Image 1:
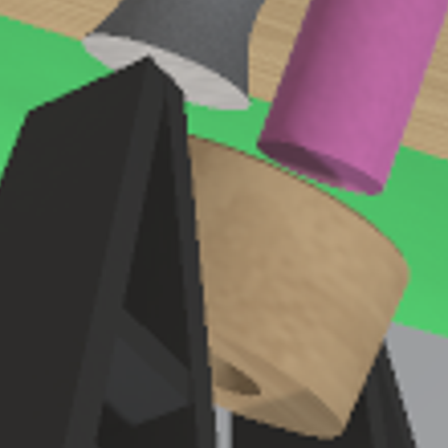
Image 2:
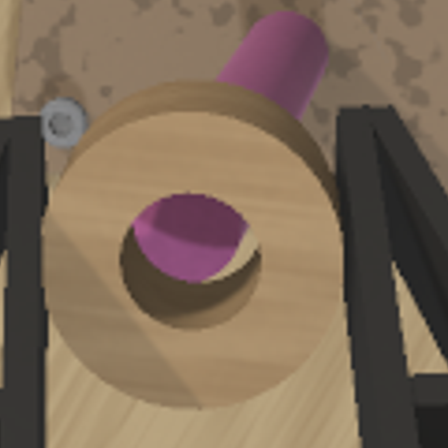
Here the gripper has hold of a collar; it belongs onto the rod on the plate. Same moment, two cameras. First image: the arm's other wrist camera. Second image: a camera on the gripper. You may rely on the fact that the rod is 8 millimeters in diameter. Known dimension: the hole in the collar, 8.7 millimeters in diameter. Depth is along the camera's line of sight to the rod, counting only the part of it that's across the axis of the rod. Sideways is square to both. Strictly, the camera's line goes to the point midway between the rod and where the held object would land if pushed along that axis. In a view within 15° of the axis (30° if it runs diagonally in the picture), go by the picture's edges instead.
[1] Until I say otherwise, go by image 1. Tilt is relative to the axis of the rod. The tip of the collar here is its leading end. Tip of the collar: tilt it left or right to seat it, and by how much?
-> Left by 4.7°

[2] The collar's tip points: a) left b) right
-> b

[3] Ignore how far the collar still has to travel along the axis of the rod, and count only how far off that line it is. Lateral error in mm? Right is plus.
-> -2 mm

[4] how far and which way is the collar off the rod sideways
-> 2 mm left

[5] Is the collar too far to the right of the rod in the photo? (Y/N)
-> N

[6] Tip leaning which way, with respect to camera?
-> Away from the camera.
